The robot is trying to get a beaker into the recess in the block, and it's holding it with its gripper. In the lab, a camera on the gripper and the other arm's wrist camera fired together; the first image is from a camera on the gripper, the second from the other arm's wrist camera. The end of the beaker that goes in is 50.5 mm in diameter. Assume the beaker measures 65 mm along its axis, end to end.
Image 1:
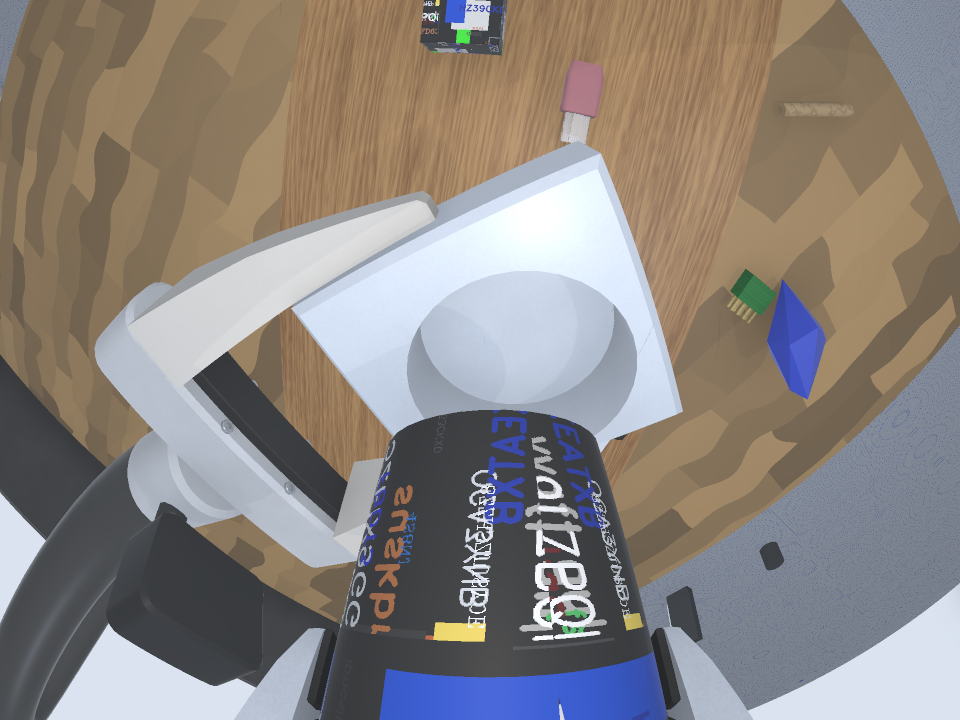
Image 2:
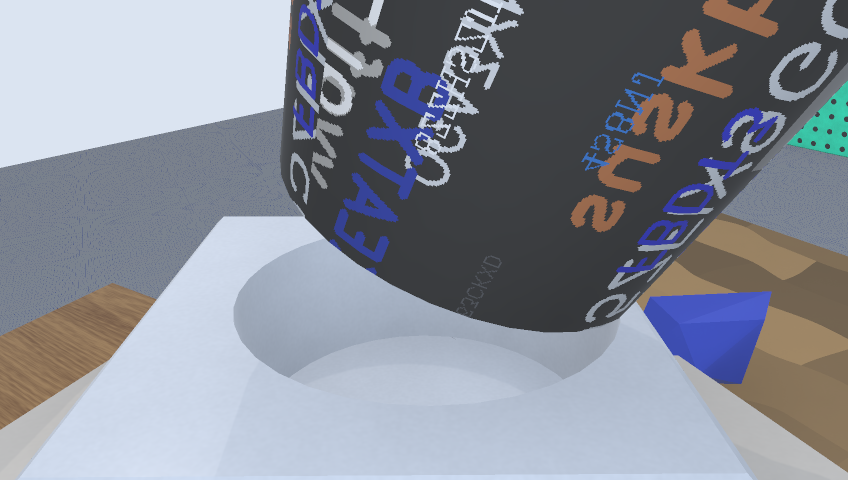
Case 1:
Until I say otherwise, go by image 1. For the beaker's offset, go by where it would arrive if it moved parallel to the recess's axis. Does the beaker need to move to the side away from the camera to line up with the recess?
No
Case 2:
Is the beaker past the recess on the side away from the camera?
Yes
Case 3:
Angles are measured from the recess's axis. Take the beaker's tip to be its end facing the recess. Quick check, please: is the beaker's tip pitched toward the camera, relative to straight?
Yes
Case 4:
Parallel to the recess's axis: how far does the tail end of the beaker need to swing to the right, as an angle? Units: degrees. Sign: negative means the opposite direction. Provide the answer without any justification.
1
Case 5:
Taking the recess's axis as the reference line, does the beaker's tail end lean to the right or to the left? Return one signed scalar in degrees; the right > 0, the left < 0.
-1
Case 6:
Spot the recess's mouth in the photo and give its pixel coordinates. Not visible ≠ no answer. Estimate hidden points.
(523, 379)
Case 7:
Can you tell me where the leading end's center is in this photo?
(493, 457)
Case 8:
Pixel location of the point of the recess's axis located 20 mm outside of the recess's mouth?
(528, 433)
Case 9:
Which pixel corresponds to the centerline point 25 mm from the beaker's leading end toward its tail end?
(493, 560)
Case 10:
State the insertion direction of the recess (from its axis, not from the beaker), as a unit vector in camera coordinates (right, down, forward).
[0.02, -0.57, 0.82]
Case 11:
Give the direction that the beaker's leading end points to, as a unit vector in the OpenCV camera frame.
[0.01, -0.83, 0.56]
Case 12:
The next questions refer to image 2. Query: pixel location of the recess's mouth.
(426, 291)
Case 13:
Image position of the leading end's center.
(464, 204)
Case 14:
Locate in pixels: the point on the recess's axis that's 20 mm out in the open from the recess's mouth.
(426, 173)
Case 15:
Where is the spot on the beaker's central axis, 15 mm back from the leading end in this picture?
(508, 104)
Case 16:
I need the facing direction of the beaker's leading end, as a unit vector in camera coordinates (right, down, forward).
[-0.33, 0.80, 0.50]
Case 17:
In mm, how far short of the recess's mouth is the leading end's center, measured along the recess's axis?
18.9 mm
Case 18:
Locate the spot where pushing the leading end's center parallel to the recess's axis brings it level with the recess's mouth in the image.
(461, 326)
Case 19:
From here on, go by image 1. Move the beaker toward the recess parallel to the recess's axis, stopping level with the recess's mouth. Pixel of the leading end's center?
(492, 407)
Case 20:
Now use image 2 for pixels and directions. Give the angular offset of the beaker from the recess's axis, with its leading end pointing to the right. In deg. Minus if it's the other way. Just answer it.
-20
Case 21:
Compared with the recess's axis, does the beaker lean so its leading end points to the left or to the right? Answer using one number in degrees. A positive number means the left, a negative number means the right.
20
